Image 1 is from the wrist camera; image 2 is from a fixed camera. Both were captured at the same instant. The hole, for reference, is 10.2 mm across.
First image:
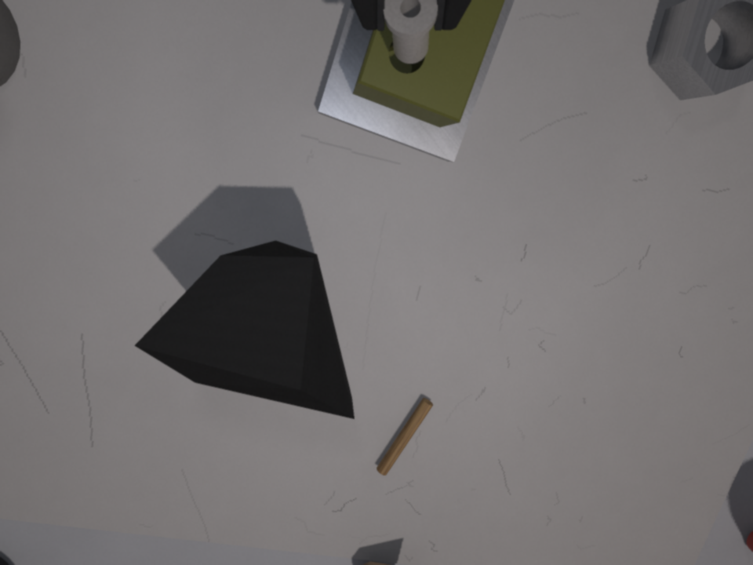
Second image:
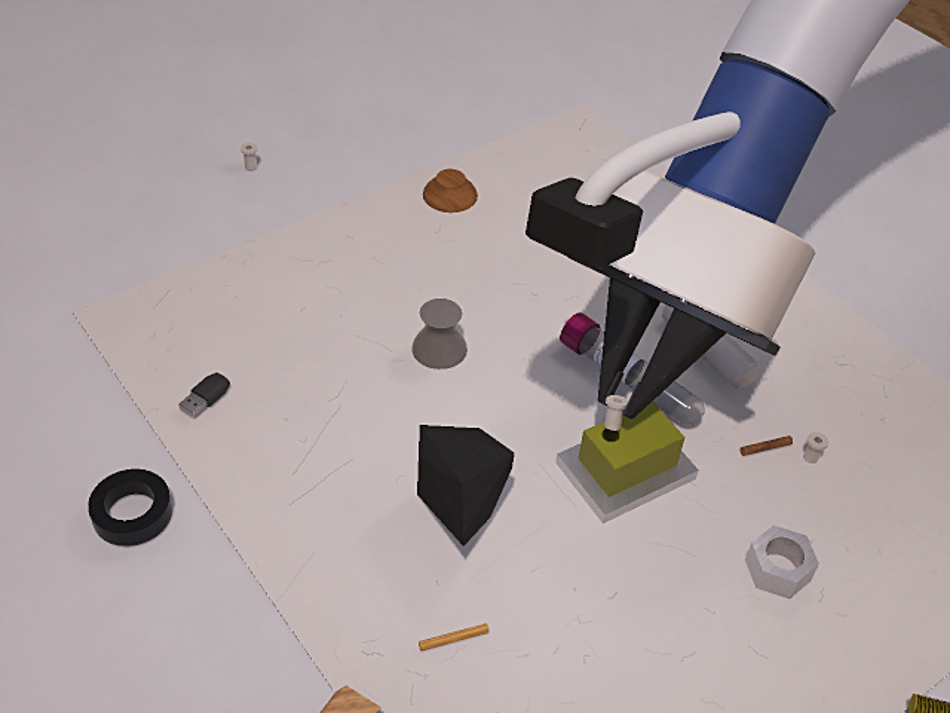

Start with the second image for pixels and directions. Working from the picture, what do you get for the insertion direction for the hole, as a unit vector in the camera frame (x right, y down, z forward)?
[-0.05, 0.68, 0.73]

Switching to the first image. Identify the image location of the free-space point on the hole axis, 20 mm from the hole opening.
(420, 36)

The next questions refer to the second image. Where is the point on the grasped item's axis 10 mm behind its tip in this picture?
(615, 410)

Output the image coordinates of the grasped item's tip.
(612, 426)

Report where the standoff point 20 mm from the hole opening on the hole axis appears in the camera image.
(615, 412)

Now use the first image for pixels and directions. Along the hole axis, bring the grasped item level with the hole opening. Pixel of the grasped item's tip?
(406, 52)

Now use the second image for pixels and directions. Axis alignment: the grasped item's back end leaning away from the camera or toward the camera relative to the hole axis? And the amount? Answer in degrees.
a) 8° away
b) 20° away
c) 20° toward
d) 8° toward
b

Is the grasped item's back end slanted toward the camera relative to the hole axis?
no

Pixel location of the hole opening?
(610, 435)

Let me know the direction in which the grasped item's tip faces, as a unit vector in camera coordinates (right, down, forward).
[-0.10, 0.89, 0.45]

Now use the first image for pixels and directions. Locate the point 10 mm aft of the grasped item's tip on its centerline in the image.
(410, 24)

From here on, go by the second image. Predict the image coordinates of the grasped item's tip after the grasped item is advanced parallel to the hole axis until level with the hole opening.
(610, 434)

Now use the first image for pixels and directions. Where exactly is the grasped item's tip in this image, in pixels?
(410, 46)

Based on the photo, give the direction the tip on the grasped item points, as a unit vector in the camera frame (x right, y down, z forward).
[0.08, 0.04, 1.00]

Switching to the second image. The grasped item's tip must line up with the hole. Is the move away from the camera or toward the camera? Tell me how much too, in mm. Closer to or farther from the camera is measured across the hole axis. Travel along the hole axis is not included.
0 mm

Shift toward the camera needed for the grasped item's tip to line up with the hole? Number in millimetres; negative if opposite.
0

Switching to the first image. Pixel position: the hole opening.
(407, 53)
